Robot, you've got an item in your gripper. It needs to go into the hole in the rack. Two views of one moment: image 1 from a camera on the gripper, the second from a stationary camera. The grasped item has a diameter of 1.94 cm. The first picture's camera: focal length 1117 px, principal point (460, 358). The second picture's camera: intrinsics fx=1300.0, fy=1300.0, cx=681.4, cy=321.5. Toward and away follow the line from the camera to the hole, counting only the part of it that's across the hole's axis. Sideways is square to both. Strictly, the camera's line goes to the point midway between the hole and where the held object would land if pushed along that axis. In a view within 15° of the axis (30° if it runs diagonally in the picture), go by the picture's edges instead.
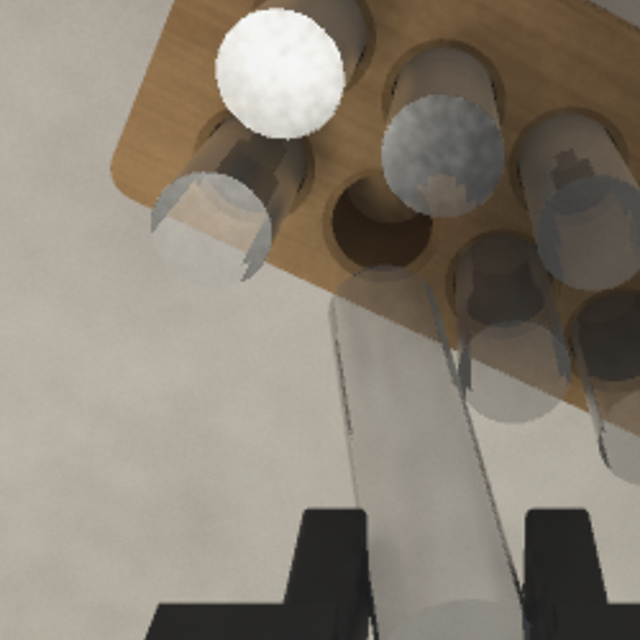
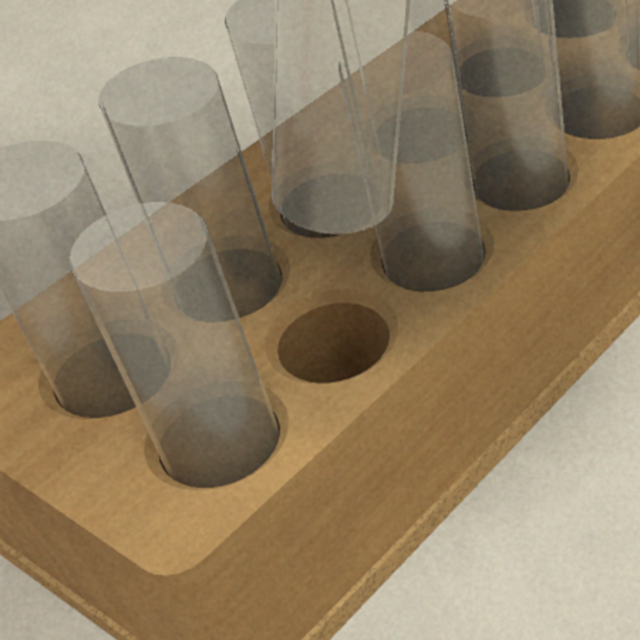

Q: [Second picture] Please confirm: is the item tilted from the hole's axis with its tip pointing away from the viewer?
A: no

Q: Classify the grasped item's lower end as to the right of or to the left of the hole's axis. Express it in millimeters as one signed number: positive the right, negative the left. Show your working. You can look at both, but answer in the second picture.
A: Tip at (332, 203), hole at (331, 334)
Gap along the axis ≈ 30.6 mm
Pushed straight in, it lands at (366, 331)
Its miss has a component of 34.1 px to the right
Scale that way ≈ 5.64 px/mm
Offset = 34.1 / 5.64 = 6.0 mm
So: +6.0
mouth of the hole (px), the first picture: (381, 226)
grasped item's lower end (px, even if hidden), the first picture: (382, 309)
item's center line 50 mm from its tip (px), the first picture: (423, 497)
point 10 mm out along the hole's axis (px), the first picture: (378, 242)
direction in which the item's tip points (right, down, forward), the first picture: [-0.17, -0.57, 0.80]
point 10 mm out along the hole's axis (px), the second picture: (320, 295)
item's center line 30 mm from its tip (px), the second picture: (341, 39)
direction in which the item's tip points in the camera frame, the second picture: [-0.20, 0.78, 0.60]
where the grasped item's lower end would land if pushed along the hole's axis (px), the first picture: (390, 254)
